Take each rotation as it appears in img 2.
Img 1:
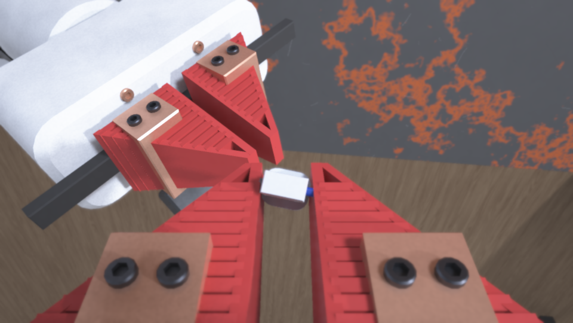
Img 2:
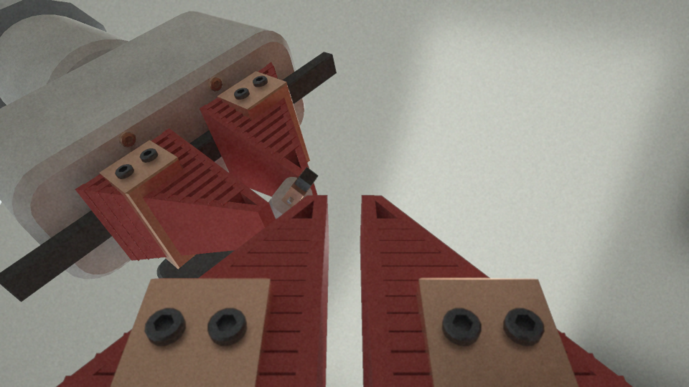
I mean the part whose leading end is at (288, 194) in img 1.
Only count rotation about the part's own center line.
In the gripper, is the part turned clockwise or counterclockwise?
counterclockwise

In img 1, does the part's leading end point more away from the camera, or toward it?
away
